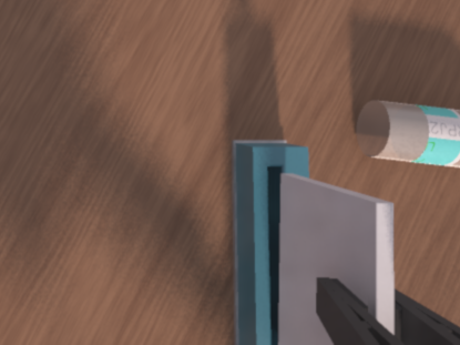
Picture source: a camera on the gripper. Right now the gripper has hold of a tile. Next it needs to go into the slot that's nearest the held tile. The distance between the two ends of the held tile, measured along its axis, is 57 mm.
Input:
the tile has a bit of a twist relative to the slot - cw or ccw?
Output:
cw
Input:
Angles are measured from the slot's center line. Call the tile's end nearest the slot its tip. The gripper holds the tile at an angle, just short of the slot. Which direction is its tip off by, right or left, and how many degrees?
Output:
Left, 5 degrees
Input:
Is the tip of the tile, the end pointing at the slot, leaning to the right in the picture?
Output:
No
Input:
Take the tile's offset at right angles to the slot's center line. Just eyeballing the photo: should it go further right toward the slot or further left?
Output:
It should go further left.
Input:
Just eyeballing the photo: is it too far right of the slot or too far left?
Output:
It's too far right.
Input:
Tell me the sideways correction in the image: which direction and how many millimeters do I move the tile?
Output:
Left, 1.5 mm
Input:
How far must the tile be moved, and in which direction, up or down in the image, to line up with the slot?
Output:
1.6 mm up
